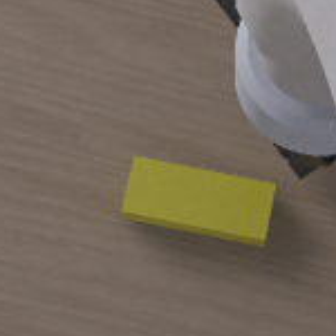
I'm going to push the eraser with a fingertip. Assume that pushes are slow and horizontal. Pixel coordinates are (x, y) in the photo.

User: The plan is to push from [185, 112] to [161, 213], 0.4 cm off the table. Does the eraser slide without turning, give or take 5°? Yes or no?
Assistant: No
